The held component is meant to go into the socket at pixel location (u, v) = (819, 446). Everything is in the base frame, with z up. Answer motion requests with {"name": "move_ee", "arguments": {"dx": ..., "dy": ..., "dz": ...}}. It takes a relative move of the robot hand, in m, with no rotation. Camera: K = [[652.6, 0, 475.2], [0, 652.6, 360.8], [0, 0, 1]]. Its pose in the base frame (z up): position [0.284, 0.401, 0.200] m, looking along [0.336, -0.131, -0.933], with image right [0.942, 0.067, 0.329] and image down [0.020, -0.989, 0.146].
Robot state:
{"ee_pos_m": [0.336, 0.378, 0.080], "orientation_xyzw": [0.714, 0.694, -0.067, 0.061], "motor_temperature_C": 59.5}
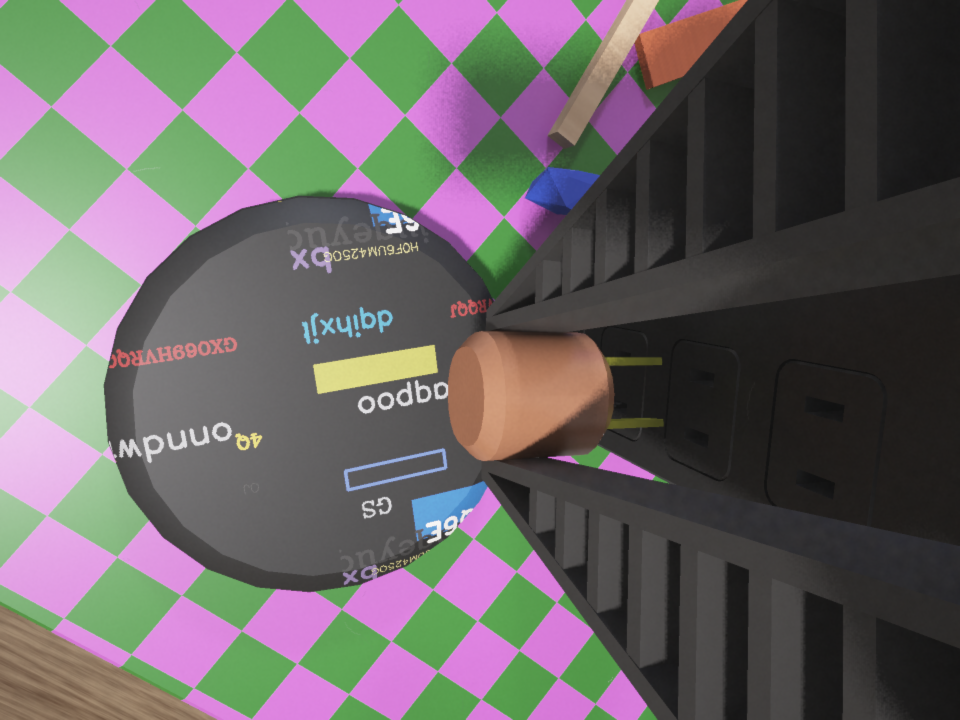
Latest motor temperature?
59.5 C
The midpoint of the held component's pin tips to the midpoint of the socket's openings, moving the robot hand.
{"name": "move_ee", "arguments": {"dx": 0.008, "dy": -0.002, "dz": 0.035}}
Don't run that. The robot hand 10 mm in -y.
{"name": "move_ee", "arguments": {"dx": 0.000, "dy": -0.010, "dz": 0.000}}
